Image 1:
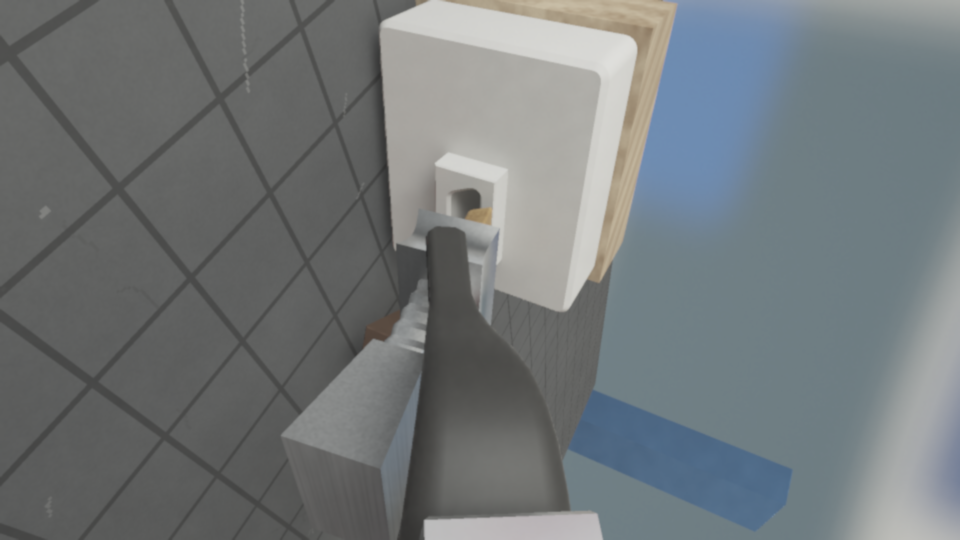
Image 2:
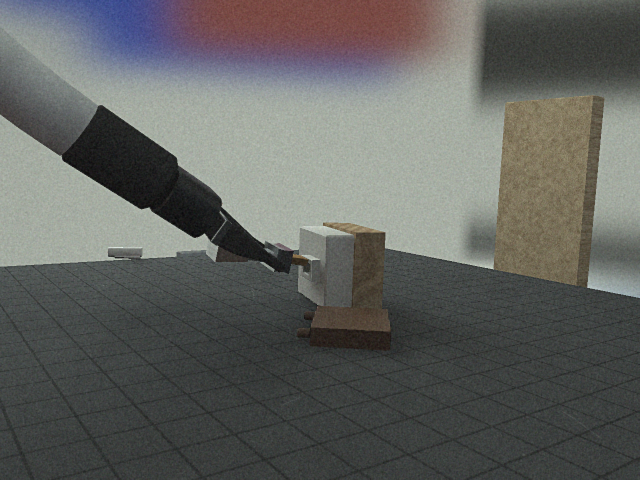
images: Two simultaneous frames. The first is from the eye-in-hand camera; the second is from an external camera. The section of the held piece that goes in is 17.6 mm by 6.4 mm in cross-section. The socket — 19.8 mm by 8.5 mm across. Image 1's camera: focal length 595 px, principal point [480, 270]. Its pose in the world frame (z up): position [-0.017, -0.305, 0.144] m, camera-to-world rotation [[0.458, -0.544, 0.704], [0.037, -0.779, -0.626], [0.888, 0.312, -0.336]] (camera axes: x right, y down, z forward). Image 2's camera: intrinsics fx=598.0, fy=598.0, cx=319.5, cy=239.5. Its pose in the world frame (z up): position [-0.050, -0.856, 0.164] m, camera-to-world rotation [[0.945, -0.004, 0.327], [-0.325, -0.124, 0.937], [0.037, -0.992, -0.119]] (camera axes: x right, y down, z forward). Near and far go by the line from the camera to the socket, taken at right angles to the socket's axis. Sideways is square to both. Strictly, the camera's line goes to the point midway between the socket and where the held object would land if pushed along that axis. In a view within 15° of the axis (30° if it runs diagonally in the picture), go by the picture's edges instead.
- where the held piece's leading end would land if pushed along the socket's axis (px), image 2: [306, 261]
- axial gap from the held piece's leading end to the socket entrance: 2 mm
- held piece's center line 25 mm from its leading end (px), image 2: [275, 256]
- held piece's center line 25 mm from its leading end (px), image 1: [446, 294]
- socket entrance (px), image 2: [306, 268]
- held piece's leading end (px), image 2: [304, 261]
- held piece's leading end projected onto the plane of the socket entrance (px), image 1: [482, 227]
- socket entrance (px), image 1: [463, 220]
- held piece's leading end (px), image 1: [479, 230]
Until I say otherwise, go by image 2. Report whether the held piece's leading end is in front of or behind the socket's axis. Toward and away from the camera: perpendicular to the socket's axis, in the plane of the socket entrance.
in front
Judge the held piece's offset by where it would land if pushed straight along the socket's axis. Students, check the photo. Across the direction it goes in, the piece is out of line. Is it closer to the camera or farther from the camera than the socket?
Closer
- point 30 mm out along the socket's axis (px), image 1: [401, 283]
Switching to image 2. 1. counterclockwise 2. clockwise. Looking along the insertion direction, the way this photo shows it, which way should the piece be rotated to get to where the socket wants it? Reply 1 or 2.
1
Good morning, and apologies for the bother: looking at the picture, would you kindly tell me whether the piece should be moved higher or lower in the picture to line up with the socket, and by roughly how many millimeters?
Lower, by 6 mm
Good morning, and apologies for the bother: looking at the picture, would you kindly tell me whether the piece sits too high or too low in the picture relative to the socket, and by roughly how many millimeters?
Too high, by 6 mm
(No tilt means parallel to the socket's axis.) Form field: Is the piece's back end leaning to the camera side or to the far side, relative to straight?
The back end leans 6° to the camera side.
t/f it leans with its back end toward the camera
true
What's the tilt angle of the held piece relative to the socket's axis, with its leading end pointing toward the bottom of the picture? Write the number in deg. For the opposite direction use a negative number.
+9
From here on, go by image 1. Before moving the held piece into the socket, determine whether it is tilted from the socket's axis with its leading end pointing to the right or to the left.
left
